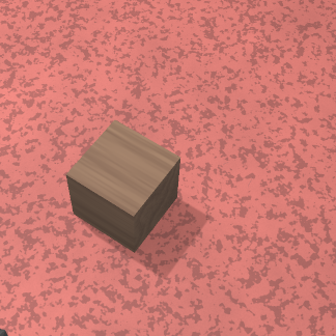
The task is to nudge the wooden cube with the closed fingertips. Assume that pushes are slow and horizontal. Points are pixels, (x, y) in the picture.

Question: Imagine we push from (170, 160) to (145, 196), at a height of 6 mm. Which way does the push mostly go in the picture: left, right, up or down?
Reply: down

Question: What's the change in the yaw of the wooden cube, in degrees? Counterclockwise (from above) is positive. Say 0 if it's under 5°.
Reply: -17
